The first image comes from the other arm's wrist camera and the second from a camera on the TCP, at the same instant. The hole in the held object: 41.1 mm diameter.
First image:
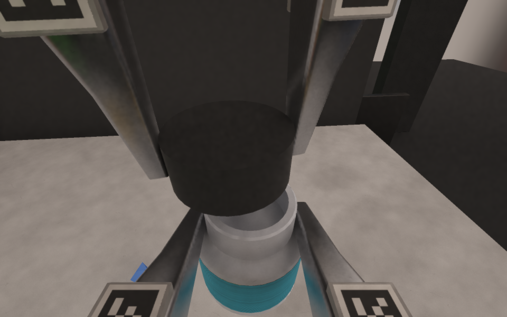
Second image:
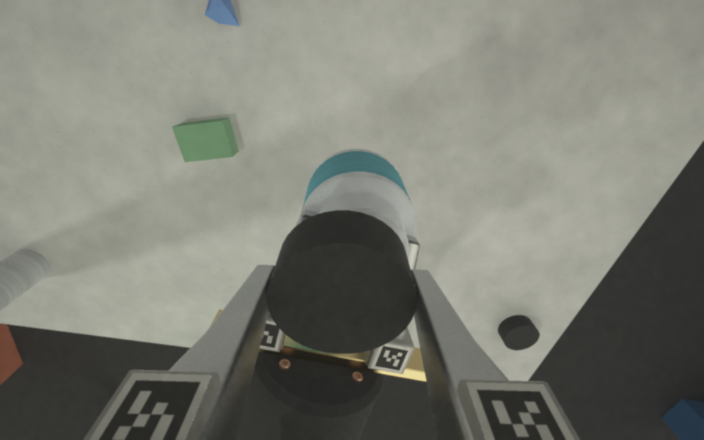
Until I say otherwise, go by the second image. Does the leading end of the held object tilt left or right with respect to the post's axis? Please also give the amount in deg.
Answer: Right, 1°
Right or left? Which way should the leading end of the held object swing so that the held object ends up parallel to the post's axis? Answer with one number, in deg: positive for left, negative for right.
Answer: 1
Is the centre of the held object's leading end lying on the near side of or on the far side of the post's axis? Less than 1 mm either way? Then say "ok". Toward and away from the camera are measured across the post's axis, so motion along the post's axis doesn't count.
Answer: Near side
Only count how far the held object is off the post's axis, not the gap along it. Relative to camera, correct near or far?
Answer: Far
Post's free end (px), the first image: x=250, y=198
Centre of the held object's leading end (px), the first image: x=231, y=170
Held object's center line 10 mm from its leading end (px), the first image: x=229, y=149
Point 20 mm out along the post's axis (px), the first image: x=250, y=160
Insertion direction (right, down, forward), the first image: [0.00, 0.79, 0.61]
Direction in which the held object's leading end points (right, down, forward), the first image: [0.01, 0.79, 0.62]
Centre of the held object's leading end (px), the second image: x=343, y=265
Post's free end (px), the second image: x=359, y=252
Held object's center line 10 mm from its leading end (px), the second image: x=342, y=285
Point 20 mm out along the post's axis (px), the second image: x=362, y=287
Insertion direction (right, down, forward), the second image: [-0.01, -0.51, 0.86]
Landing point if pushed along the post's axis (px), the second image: x=343, y=244
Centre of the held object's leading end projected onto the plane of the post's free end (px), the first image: x=232, y=194
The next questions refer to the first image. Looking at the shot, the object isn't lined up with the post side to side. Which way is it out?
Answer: Left
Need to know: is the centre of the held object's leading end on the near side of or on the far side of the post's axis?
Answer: Far side
